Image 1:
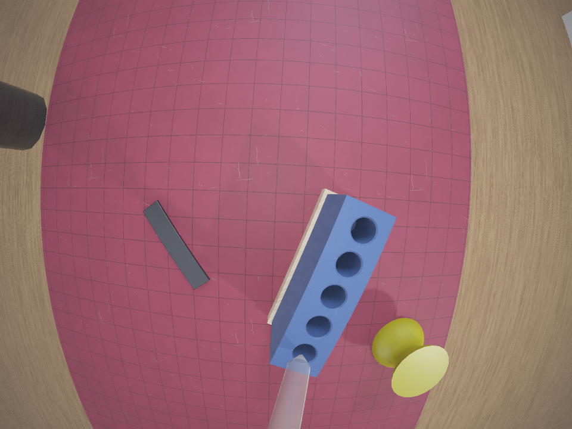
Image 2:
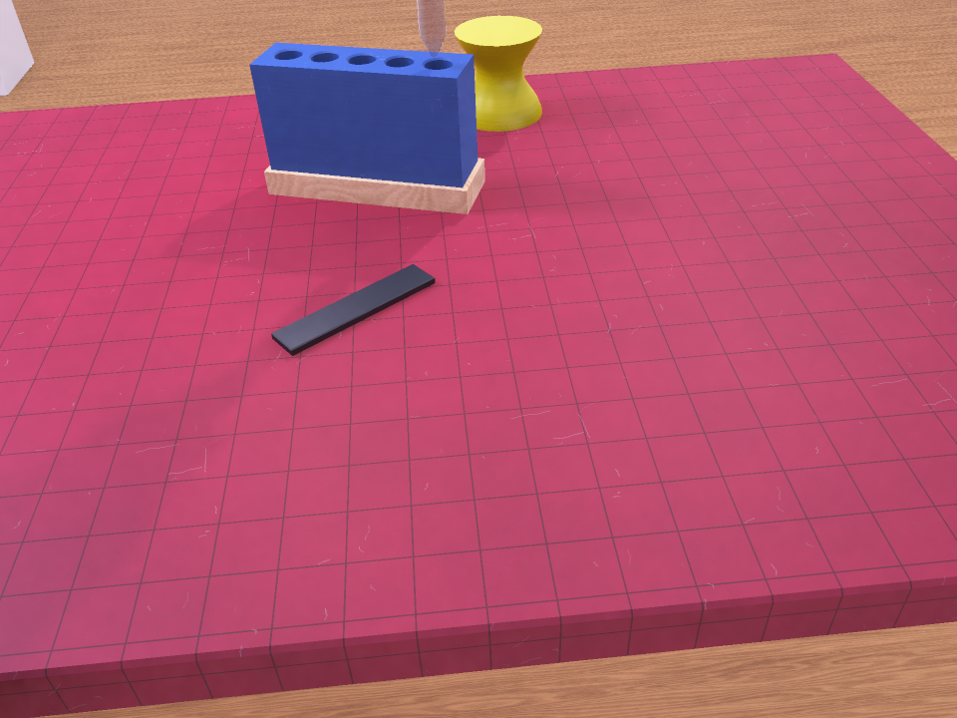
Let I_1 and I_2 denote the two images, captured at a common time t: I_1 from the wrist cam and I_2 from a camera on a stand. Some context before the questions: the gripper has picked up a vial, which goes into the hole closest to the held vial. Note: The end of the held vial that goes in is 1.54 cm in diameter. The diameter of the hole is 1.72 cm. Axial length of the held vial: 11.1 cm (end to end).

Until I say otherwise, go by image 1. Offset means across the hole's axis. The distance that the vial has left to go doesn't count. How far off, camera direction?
3 mm too close to the camera.
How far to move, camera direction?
3 mm away from the camera.
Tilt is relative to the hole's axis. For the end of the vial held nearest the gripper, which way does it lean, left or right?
left
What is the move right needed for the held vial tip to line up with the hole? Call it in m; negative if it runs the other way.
+0.003
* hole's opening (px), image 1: [304, 354]
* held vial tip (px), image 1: [300, 356]
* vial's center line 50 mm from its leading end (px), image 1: [289, 405]
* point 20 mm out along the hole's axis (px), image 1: [306, 370]
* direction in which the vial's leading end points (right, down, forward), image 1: [0.16, -0.08, 0.98]
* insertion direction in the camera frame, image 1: [-0.02, -0.08, 1.00]
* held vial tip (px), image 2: [434, 55]
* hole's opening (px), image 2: [438, 63]
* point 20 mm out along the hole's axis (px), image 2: [436, 29]
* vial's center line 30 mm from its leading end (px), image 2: [431, 6]
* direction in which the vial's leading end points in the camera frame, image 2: [0.02, 0.64, 0.77]
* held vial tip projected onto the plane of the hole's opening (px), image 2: [434, 65]
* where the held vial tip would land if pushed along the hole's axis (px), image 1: [300, 351]
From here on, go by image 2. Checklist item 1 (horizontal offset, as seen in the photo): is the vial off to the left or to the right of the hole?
Left
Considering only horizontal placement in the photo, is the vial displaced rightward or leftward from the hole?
It's displaced leftward.
